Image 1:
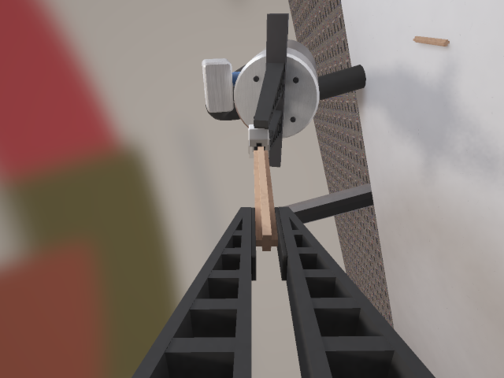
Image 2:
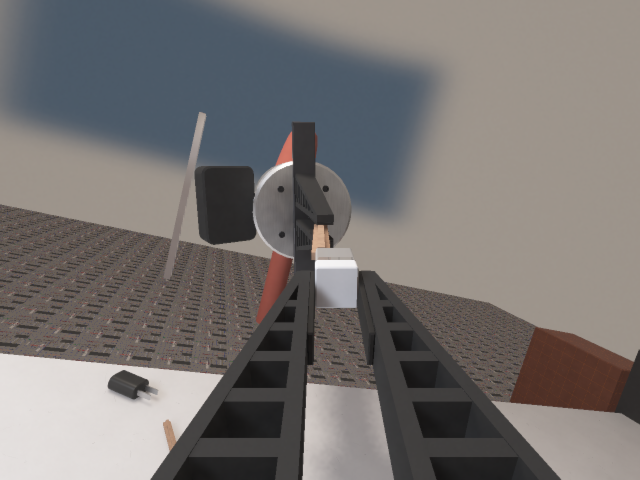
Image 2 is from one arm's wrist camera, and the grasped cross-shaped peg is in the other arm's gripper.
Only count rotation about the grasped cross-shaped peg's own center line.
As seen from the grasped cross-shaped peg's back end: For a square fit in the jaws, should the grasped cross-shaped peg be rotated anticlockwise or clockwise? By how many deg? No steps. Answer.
0 degrees
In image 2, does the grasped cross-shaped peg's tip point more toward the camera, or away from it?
Toward
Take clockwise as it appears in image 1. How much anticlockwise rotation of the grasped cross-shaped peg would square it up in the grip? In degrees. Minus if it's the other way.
0
